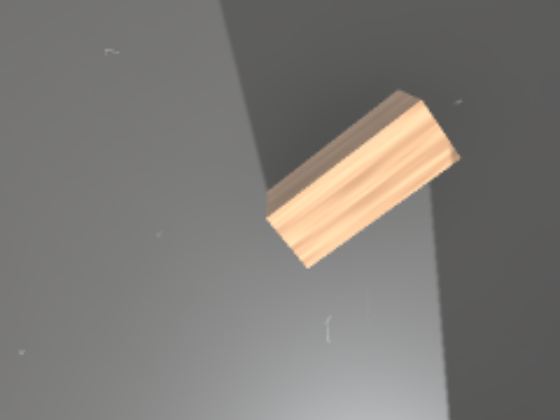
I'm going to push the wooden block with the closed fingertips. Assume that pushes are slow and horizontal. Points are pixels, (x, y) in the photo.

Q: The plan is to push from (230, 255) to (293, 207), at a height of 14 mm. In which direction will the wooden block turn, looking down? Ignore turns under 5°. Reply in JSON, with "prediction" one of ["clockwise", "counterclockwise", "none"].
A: {"prediction": "none"}
